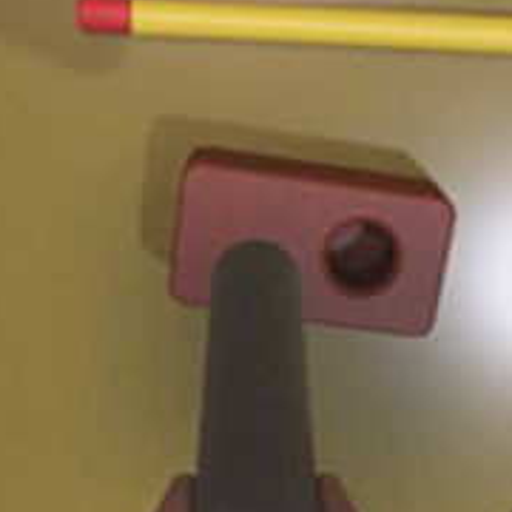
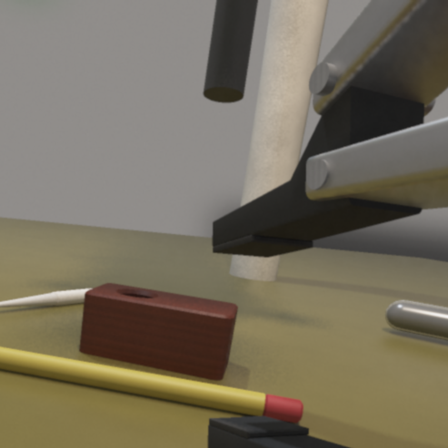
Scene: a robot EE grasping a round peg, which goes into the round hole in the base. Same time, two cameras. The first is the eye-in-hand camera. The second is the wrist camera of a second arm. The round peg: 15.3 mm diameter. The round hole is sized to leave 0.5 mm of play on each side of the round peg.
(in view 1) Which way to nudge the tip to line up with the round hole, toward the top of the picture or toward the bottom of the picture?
down
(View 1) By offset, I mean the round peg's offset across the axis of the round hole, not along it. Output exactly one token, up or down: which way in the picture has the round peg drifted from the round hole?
up
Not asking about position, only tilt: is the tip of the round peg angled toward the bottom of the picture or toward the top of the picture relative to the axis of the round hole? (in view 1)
up
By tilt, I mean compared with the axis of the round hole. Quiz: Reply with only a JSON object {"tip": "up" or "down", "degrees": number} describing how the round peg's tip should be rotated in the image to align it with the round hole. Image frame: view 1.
{"tip": "down", "degrees": 9}
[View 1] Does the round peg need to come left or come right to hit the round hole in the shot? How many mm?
Right, 24.5 mm
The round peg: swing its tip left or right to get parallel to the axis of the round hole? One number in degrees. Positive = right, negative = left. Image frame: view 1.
0
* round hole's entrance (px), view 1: (361, 258)
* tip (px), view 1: (256, 282)
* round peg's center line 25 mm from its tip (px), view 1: (256, 346)
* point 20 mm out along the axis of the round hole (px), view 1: (368, 278)
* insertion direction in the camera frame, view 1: [0.01, -0.41, 0.91]
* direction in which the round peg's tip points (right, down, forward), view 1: [0.00, -0.55, 0.84]
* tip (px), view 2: (223, 95)
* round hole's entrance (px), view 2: (137, 293)
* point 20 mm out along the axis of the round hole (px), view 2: (142, 249)
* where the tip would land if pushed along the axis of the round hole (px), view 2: (190, 306)
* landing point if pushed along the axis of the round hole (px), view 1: (258, 197)
